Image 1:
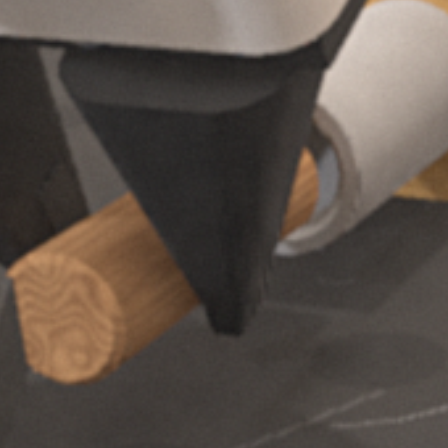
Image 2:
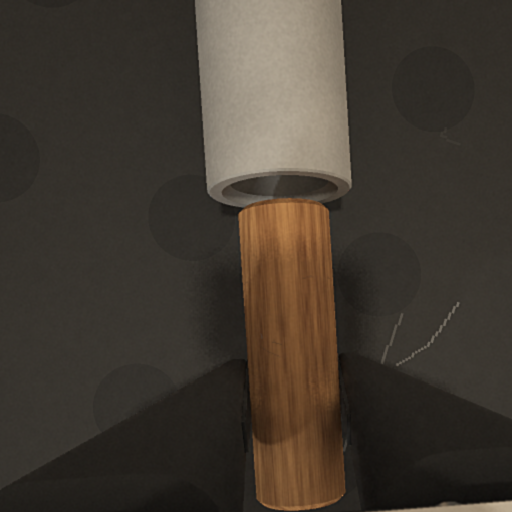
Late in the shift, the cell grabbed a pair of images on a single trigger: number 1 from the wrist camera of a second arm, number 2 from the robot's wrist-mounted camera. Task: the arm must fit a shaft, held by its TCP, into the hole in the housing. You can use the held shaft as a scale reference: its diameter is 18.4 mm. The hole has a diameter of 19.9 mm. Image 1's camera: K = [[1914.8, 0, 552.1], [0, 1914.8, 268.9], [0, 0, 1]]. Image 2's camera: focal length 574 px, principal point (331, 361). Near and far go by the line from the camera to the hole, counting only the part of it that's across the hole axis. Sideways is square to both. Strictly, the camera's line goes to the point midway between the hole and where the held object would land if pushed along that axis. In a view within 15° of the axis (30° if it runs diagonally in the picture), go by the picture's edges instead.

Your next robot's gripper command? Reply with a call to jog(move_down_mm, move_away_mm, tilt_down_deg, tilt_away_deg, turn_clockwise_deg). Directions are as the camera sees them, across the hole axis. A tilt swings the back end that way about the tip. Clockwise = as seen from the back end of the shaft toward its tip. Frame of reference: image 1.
jog(-0.3, 0.3, 0, 0, 0)

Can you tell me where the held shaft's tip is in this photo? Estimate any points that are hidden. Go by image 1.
(268, 176)

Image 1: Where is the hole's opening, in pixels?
(275, 169)

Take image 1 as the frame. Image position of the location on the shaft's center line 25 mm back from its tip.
(189, 231)

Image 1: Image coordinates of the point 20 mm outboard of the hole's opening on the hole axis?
(214, 211)

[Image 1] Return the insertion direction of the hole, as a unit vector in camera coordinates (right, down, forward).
[0.32, -0.36, 0.88]

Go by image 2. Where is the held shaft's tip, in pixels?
(283, 208)

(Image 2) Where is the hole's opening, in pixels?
(280, 192)

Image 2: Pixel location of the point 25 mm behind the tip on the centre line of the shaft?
(291, 331)

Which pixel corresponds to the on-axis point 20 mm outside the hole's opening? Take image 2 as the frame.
(286, 290)

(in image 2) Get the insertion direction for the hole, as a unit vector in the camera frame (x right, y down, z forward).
[-0.06, -1.00, -0.03]

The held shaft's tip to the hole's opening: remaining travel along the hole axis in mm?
3.3 mm

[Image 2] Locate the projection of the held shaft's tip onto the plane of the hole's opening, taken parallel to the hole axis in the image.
(282, 192)

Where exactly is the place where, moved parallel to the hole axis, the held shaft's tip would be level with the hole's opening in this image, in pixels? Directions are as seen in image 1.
(277, 170)
